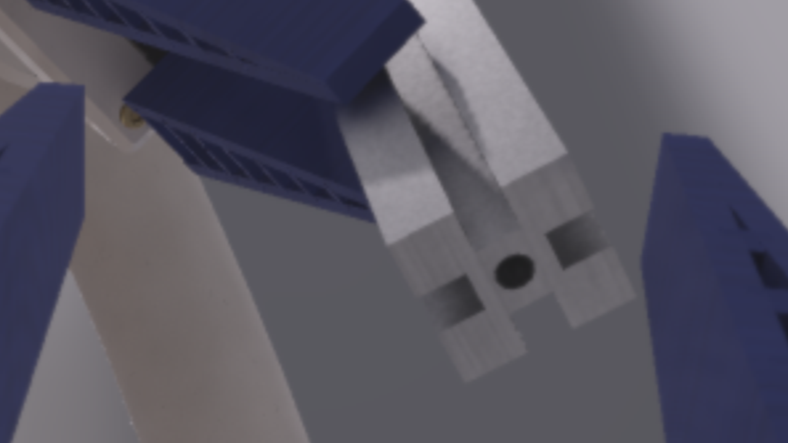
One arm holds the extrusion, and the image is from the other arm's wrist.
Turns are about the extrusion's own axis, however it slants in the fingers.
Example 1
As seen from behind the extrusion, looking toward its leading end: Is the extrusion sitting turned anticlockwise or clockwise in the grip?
Anticlockwise

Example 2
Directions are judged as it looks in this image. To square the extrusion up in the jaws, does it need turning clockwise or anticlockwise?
Anticlockwise

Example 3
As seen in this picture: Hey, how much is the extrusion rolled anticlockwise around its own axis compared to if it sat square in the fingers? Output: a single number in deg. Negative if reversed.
-10.8
